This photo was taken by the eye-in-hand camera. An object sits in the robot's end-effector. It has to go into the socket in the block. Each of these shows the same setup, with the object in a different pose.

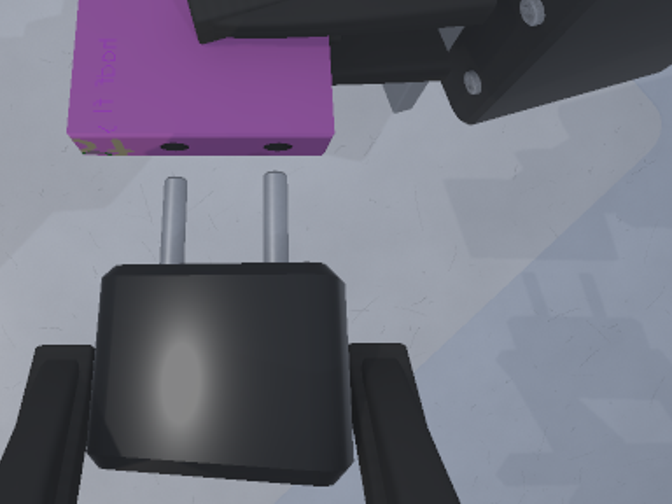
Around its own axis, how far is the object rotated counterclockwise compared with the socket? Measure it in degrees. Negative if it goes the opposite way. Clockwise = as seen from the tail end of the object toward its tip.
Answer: 15

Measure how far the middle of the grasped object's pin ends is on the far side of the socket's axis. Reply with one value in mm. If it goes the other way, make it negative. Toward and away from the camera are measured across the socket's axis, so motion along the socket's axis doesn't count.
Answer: 3

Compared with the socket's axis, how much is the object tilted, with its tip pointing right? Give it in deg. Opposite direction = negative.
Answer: 1

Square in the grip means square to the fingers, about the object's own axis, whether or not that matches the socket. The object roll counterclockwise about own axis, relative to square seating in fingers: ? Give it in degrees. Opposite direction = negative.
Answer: 15

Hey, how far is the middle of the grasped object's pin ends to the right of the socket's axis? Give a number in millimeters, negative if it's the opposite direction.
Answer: 0
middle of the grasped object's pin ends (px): (224, 176)

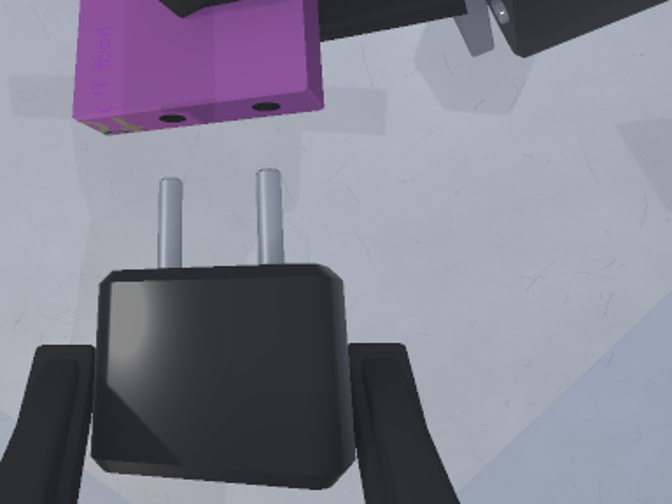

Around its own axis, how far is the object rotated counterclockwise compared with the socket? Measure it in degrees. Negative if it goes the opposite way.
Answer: 0

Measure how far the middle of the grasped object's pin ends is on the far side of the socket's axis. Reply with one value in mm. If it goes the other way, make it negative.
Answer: 0

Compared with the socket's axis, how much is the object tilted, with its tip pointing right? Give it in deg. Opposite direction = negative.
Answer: 0

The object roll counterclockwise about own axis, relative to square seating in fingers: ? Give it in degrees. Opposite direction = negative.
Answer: 20

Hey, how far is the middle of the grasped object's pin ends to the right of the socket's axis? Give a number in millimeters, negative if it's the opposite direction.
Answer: 0
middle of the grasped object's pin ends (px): (218, 174)

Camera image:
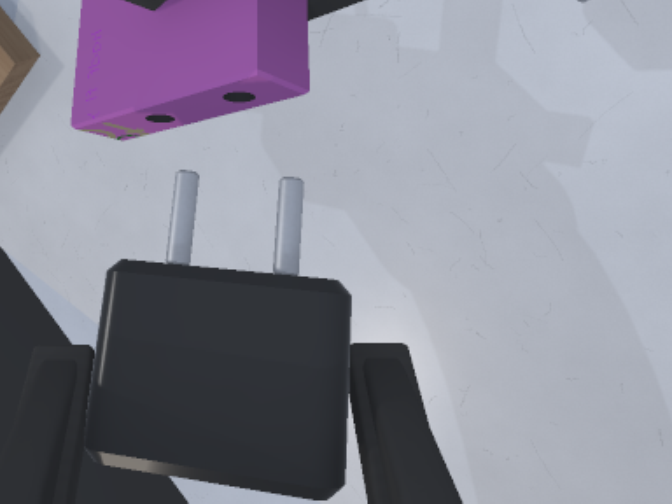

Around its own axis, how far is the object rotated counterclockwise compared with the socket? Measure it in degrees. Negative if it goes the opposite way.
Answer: -32

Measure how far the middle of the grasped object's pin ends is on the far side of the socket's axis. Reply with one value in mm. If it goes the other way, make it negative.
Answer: 9

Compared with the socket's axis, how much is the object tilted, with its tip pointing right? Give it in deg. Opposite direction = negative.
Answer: 5

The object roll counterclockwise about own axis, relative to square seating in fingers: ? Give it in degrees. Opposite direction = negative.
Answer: 10

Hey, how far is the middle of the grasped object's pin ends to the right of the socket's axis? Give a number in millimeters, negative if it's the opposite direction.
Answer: 7
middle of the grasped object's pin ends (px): (238, 175)

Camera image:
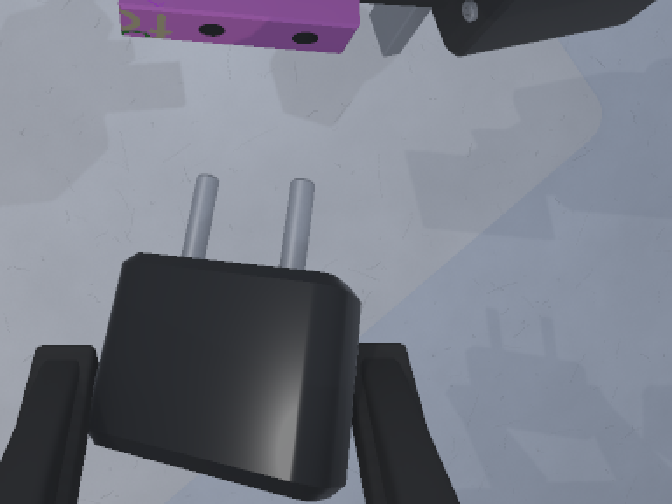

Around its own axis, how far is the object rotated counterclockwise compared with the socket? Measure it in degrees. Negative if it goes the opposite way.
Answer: 30

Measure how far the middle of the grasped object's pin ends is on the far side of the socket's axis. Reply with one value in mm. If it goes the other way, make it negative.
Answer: 0

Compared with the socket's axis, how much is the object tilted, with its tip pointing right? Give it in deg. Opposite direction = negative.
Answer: 7

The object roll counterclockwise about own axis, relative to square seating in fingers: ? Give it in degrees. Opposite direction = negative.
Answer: 23

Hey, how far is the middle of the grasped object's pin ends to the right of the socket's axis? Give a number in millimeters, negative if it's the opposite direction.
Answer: 0
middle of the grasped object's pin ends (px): (254, 179)
